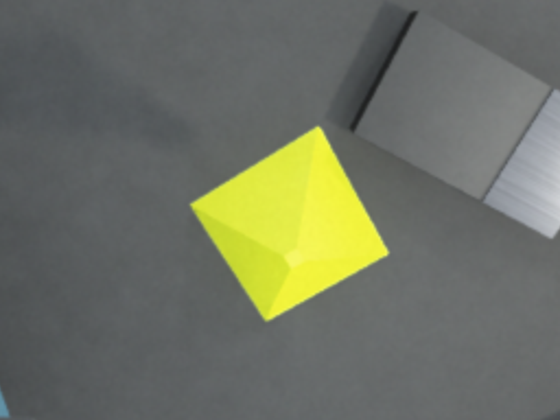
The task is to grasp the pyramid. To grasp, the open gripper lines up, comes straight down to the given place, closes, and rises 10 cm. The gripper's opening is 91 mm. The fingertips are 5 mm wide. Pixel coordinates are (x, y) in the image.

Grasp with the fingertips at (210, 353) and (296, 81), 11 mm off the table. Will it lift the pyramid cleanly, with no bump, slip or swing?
No.
